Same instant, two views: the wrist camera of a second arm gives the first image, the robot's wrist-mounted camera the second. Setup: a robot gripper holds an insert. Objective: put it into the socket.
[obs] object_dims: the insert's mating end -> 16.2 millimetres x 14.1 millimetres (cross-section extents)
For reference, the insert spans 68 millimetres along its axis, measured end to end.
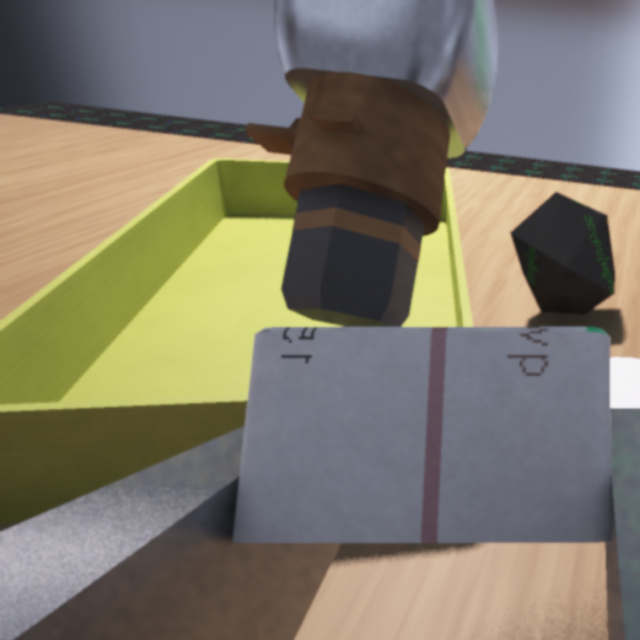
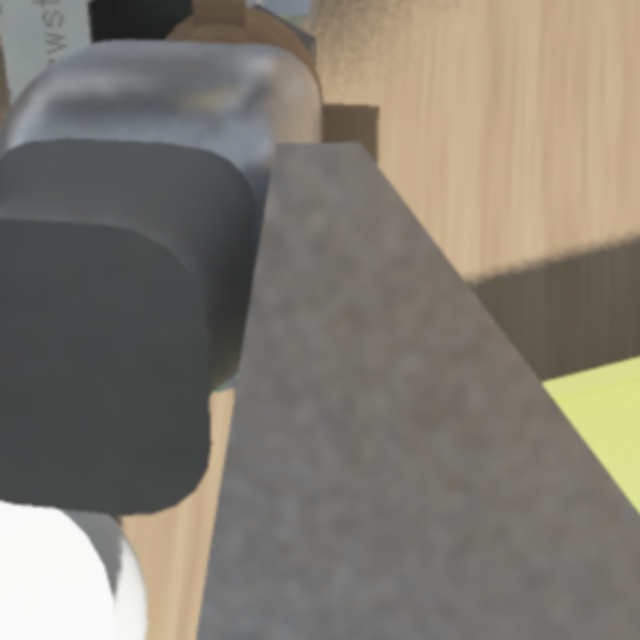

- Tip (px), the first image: (344, 320)
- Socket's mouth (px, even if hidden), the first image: (447, 369)
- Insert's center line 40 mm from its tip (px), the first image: (395, 42)
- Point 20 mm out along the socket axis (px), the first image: (454, 223)
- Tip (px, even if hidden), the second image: (262, 62)
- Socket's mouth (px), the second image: (155, 37)
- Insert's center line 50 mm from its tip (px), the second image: (143, 242)
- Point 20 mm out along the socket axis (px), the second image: (128, 95)
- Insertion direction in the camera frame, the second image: [0.01, -0.35, 0.94]
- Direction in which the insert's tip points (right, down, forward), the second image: [0.14, -0.29, 0.95]
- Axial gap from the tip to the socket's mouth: 6.8 mm
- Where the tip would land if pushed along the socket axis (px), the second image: (265, 44)
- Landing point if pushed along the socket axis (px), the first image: (340, 371)
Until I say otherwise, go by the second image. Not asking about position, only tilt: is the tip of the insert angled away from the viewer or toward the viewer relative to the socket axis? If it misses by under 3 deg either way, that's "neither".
neither
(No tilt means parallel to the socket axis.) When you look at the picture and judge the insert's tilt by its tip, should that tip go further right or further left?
The tip should go further left.
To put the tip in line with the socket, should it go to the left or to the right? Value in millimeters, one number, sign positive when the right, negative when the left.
-13.7
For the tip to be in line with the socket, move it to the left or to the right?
Left
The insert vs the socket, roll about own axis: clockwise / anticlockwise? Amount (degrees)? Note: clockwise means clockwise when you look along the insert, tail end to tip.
Clockwise, 1 deg
